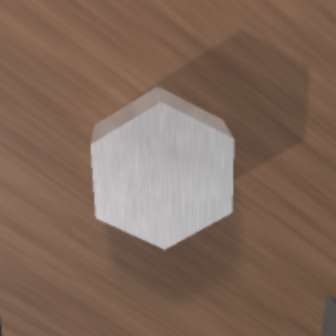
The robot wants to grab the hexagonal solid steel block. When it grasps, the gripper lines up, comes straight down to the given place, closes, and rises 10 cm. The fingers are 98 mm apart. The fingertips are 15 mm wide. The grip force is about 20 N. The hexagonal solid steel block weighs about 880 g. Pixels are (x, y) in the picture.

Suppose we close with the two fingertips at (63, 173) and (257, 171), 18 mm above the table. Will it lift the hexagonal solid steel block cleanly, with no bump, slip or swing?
Yes.
